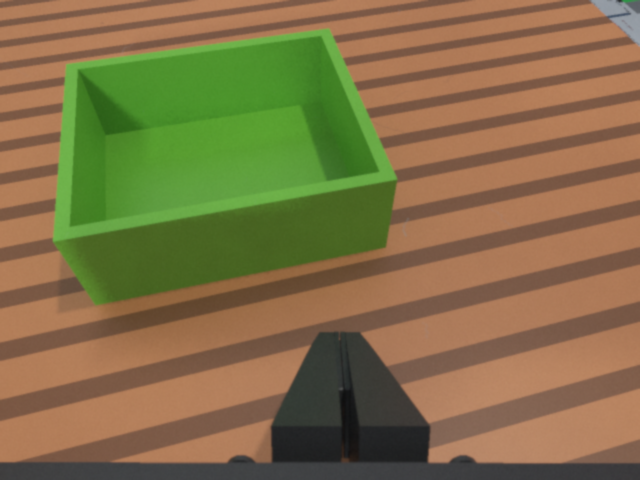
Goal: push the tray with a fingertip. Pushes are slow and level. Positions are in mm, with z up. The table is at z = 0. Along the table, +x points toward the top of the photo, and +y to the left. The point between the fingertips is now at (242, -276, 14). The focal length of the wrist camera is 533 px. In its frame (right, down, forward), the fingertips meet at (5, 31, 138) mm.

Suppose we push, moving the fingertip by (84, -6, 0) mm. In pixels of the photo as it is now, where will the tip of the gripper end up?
(350, 139)

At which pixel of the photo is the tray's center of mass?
(224, 163)

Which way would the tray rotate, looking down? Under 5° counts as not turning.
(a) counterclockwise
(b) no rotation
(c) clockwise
a

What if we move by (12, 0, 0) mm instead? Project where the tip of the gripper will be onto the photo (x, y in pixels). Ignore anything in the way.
(338, 321)
